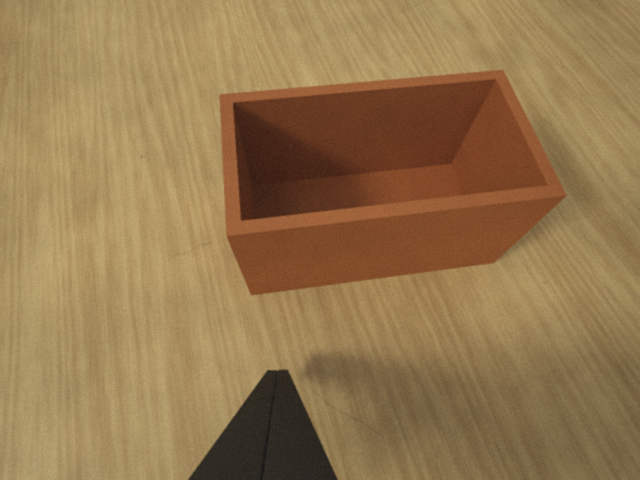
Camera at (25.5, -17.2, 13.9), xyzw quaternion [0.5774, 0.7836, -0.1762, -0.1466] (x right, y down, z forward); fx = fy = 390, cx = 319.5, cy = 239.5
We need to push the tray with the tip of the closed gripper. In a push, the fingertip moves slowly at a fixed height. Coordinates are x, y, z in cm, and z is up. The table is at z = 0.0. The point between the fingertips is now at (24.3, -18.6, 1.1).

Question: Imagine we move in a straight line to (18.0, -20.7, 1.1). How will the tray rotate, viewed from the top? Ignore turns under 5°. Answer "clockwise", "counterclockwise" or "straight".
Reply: clockwise
